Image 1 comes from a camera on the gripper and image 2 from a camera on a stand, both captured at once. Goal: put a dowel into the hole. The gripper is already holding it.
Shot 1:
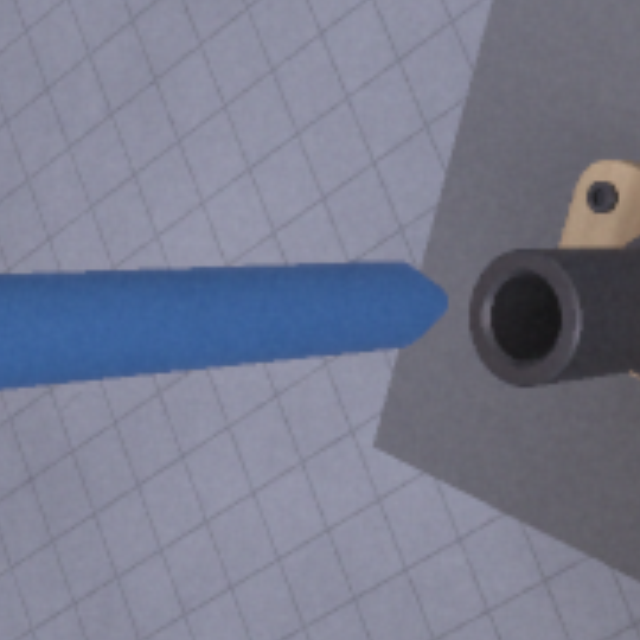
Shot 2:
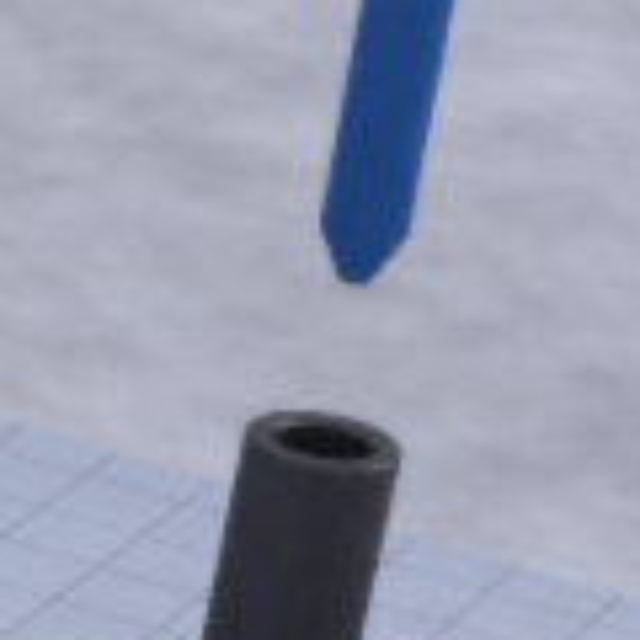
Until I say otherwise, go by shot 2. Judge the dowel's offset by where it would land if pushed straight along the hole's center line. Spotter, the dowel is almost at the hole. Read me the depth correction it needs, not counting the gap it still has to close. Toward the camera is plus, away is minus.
+3.4 mm
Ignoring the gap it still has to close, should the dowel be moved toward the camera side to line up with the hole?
Yes
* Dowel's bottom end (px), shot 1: (436, 301)
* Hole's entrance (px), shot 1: (521, 318)
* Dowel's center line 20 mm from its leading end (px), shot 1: (272, 313)
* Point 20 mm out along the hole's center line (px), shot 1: (389, 329)
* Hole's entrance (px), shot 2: (323, 438)
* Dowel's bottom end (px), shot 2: (354, 279)
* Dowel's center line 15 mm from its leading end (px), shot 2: (381, 136)
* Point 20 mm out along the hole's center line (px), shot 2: (363, 251)
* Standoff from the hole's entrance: 15.8 mm
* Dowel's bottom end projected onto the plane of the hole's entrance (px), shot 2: (323, 426)
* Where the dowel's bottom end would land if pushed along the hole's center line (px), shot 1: (537, 295)
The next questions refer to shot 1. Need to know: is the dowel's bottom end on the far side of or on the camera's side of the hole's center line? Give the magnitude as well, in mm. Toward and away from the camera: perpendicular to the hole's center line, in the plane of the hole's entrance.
2.4 mm to the camera's side
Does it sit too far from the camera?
No.
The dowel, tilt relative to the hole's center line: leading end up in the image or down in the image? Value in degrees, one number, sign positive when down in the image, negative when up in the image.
-0.2
